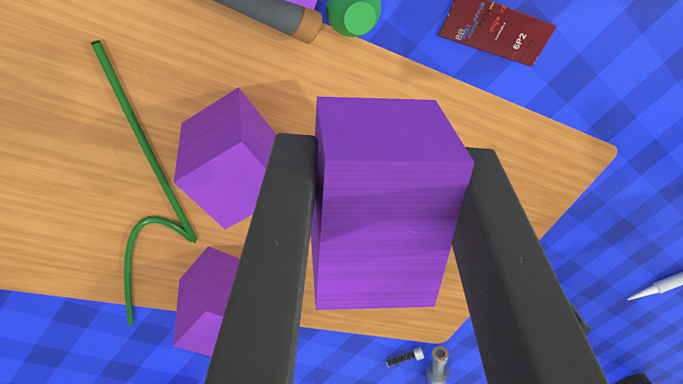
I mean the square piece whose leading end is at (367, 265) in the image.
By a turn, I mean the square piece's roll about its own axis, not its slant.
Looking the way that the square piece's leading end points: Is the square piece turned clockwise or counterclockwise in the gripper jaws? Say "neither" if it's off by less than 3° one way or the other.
counterclockwise
